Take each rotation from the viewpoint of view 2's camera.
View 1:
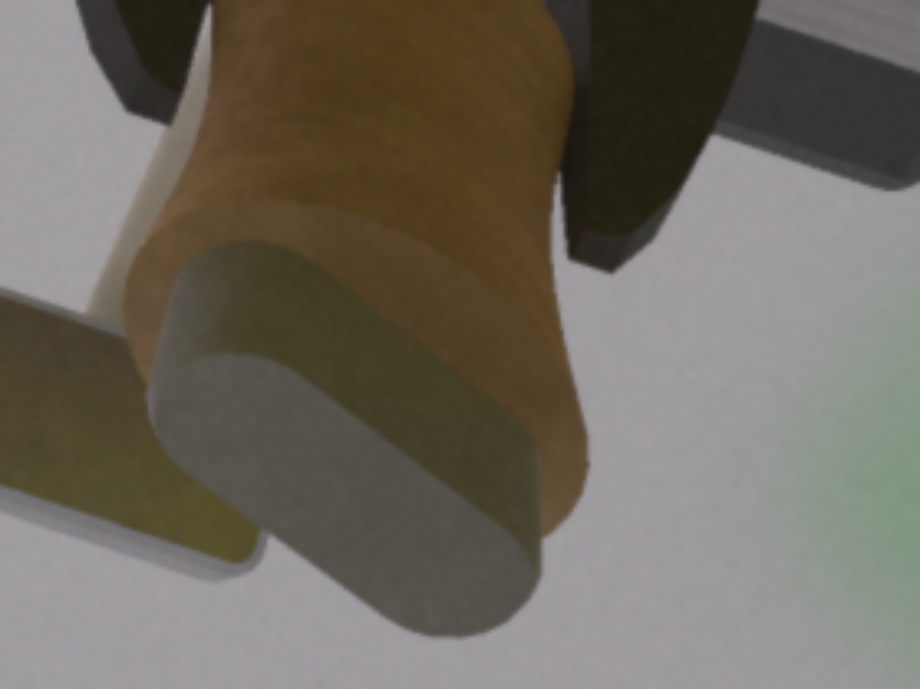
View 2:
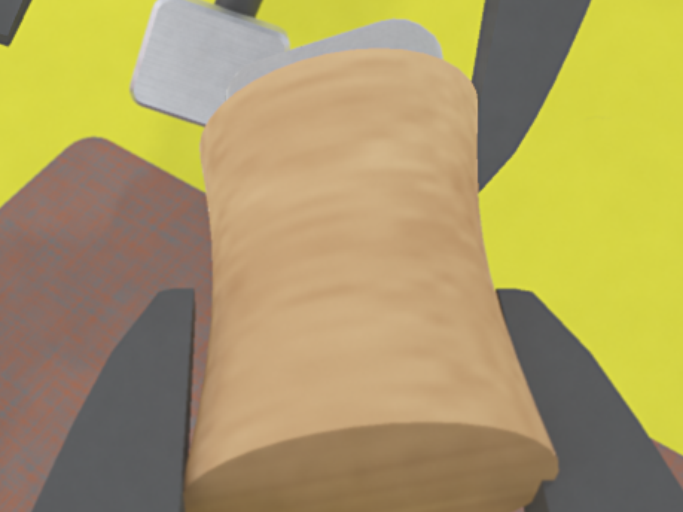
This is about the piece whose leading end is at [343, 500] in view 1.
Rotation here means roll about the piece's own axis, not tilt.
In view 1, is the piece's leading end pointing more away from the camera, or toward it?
toward
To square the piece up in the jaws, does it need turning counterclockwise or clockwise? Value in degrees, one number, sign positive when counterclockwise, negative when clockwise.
-22
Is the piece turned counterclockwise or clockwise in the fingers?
counterclockwise
